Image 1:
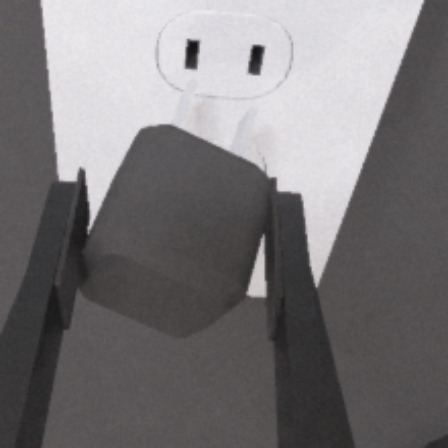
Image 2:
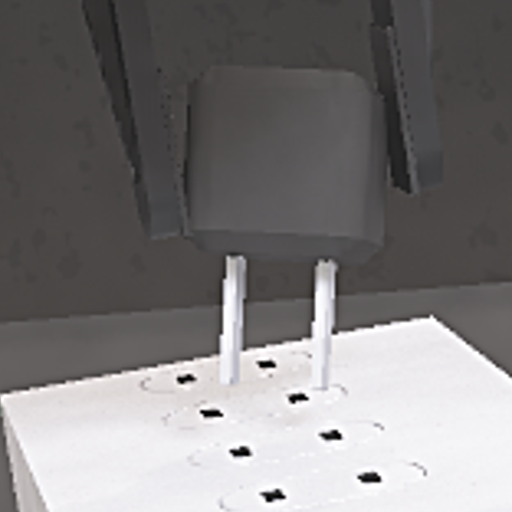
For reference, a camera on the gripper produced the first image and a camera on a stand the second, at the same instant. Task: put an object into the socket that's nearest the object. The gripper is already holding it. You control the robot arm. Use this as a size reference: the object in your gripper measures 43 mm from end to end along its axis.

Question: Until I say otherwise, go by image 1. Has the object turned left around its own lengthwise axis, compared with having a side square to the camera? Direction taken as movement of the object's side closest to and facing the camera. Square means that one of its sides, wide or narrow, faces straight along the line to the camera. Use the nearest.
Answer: no
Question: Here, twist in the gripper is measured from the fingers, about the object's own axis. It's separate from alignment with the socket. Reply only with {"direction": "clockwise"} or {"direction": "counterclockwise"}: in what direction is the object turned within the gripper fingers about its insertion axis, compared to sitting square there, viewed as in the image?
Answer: {"direction": "clockwise"}
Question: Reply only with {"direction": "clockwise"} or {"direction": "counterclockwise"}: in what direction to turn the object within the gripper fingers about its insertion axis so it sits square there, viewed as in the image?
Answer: {"direction": "counterclockwise"}
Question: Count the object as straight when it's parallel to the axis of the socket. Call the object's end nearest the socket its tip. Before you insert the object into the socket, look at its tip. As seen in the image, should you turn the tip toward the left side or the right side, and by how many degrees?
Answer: The left side, 14 degrees
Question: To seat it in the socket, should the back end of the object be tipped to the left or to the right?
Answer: right
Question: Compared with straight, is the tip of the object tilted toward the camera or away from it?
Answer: The tip is tilted 8° toward the camera.
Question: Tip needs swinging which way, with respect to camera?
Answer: Away from the camera.
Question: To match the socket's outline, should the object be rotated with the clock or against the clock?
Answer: against
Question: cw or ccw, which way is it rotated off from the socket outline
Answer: cw
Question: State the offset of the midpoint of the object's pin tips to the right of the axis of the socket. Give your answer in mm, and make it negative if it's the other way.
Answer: -0.7
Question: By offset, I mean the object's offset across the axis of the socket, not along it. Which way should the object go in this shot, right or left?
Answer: It should go right.
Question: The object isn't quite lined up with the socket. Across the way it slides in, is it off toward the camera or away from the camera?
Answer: away
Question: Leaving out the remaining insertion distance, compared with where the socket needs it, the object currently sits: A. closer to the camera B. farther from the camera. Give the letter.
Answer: B
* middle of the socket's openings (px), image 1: (224, 57)
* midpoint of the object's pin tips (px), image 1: (219, 101)
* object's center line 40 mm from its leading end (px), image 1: (154, 281)
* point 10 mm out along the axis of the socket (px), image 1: (223, 90)
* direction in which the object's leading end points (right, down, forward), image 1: [0.30, -0.77, 0.57]
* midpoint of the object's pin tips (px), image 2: (274, 388)
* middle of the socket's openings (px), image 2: (286, 443)
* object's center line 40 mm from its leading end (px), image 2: (291, 99)
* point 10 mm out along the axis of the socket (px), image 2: (274, 372)
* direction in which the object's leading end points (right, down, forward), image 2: [-0.06, 1.00, -0.02]
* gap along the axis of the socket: 6.9 mm
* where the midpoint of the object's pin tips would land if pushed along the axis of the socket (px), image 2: (282, 437)
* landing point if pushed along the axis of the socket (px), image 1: (220, 78)
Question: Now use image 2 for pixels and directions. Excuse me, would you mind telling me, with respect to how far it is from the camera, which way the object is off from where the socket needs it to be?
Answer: Too far from the camera
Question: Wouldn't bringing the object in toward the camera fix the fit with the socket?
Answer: Yes
